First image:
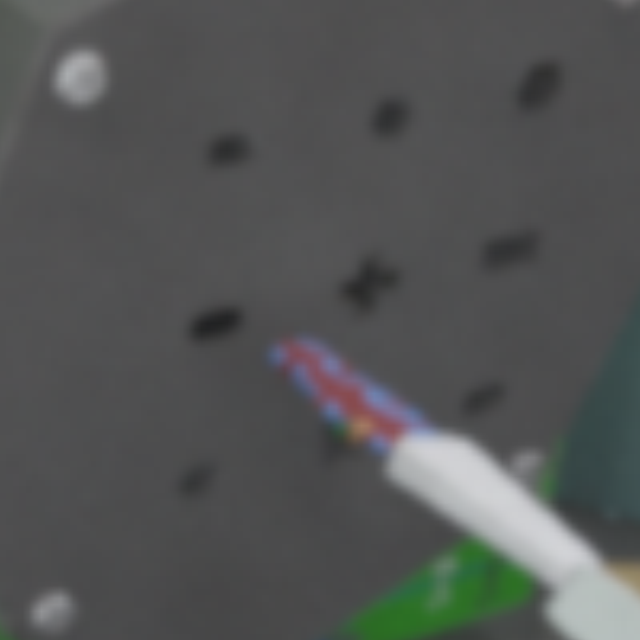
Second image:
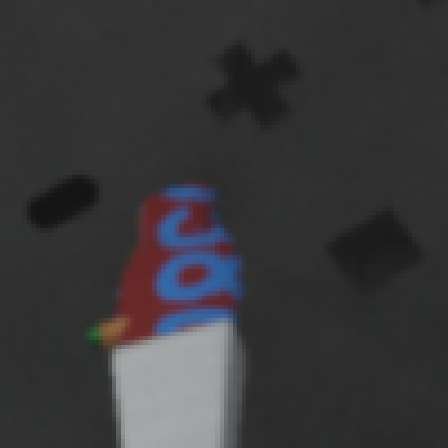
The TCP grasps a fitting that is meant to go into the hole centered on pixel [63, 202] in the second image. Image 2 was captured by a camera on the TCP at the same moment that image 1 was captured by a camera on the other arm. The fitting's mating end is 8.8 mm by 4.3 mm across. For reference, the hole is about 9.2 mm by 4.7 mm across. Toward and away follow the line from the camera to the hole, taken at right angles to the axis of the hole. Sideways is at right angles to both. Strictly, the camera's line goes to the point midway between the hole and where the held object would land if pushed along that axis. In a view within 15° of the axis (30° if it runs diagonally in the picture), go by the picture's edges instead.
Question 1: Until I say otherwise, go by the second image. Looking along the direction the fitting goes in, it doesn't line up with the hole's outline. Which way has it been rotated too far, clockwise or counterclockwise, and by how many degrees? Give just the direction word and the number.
clockwise 16
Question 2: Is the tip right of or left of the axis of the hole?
Right
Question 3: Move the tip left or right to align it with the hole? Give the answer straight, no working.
Left
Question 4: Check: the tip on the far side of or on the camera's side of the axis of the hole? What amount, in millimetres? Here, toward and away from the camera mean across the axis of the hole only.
Camera's side, 2 mm
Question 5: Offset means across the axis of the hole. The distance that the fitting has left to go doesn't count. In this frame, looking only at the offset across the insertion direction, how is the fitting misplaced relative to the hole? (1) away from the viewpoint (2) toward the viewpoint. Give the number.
2
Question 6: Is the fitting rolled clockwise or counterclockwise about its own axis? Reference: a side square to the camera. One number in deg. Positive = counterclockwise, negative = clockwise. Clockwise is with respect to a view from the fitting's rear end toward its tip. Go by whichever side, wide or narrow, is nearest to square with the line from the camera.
18
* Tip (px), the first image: (294, 354)
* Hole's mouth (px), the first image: (215, 324)
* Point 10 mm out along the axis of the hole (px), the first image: (256, 356)
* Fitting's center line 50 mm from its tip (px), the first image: (531, 538)
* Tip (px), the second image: (179, 204)
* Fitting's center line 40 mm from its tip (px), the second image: (179, 421)
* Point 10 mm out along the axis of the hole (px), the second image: (57, 248)
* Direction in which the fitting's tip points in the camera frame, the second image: [0.00, -0.37, 0.93]
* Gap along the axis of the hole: 3 mm
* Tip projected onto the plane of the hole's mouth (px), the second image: (179, 190)
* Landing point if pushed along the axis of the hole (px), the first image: (282, 345)
